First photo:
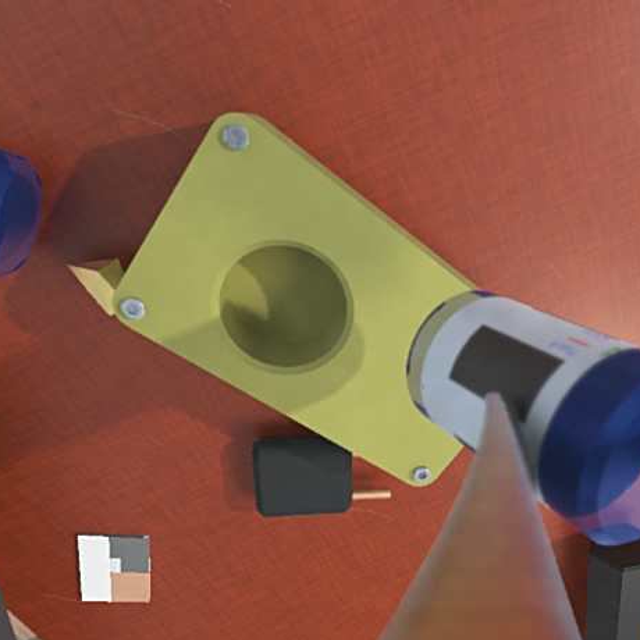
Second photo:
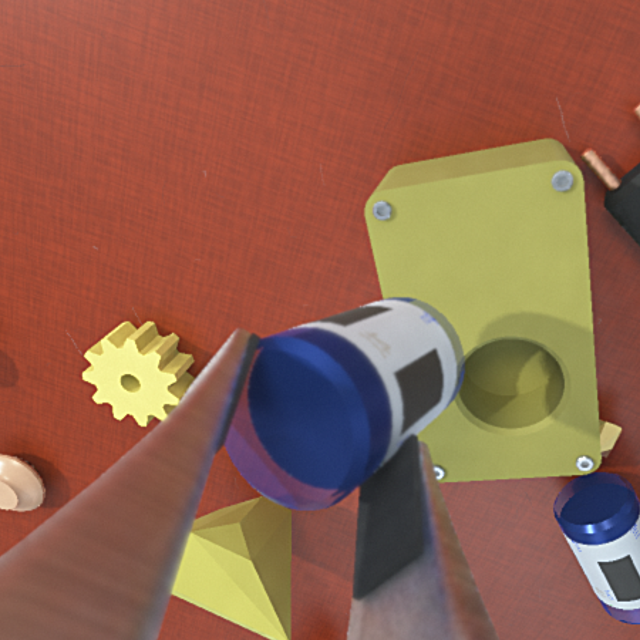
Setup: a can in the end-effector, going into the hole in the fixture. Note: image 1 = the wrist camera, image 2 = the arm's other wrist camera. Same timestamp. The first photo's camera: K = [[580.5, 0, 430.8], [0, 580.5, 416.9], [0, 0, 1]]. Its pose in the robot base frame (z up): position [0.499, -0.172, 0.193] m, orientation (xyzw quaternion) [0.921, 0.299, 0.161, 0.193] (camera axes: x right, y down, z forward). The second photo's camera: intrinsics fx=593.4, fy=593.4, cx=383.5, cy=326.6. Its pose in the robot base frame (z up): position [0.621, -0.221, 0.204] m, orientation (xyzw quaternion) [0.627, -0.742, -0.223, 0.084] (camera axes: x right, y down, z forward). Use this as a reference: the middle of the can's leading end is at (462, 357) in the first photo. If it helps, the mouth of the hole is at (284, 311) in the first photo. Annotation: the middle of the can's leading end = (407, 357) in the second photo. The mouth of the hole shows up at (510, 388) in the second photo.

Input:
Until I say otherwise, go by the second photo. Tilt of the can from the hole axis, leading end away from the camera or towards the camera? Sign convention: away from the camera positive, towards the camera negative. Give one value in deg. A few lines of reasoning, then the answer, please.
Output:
Leading end at (407, 357)
50 mm back along its center line: (298, 419)
If it were straight, that would be at (373, 492)
The difference has a component of 52.5 px towards the camera
At about 4.47 px/mm, that's 52.5 / 4.47 = 11.7 mm
Its tail end leans asin(11.7 / 50) = 14° that way, so its leading end points away from the camera
=> 14
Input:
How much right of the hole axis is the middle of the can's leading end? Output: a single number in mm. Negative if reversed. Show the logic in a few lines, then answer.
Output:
Leading end at (407, 357), hole at (510, 388)
Gap along the axis ≈ 35.3 mm
Pushed straight in, it lands at (420, 302)
Its miss has a component of 95.2 px left
Scale that way ≈ 3.22 px/mm
Offset = 95.2 / 3.22 = 29.6 mm
=> -29.6
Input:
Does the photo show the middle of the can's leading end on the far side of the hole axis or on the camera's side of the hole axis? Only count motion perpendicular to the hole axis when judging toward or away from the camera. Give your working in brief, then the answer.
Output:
The second photo: leading end at (407, 357), hole at (510, 388)
The first photo: leading end at (462, 357), hole at (284, 311)
Let g be the gap along the axis, d the offset away from the second photo's camera, and s the offset to the right in the second photo
s ≈ -29.6 mm
In the second photo it looks -8.7 mm out along the axis: 0.53 g + 0.84 d + 0.12 s = -8.7
In the first photo it looks 3.5 mm out along the axis: 0.29 g - 0.57 d + 0.77 s = 3.5
Solving: g = 35.1 mm, d = -28.3 mm
=> camera's side
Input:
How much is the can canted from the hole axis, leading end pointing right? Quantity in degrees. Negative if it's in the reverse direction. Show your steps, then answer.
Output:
Leading end at (407, 357)
50 mm back along its center line: (298, 419)
If it were straight, that would be at (373, 492)
The difference has a component of 77.6 px left
At about 5.47 px/mm, that's 77.6 / 5.47 = 14.2 mm
Its tail end leans asin(14.2 / 50) = 16° that way, so its leading end points right
=> 16
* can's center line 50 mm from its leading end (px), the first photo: (636, 452)
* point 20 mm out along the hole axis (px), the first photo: (281, 335)
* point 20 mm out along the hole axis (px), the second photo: (512, 424)
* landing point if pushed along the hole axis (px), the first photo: (433, 312)
